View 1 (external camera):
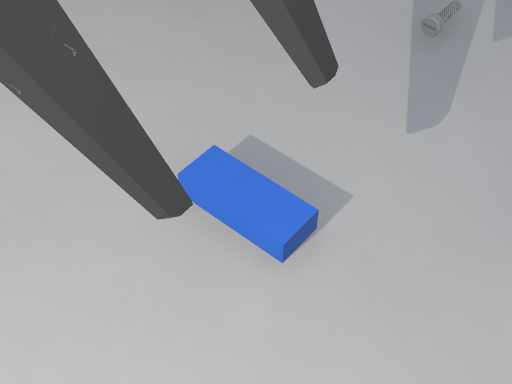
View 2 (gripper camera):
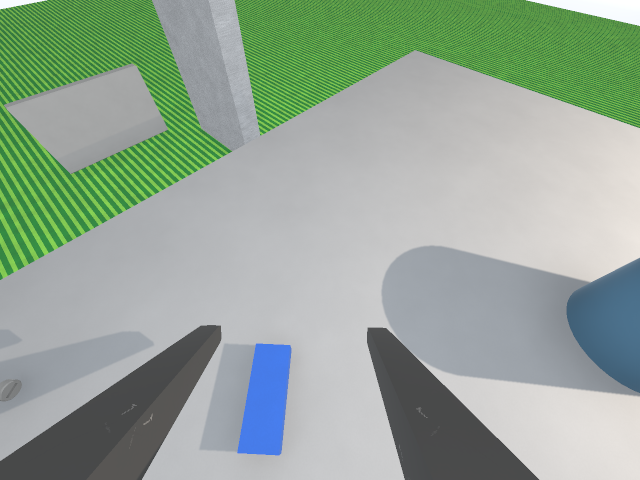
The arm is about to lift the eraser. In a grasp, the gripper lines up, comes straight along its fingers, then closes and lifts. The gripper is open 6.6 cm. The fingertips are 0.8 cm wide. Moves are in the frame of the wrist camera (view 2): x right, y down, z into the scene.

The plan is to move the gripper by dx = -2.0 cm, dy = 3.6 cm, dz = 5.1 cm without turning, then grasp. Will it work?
Yes
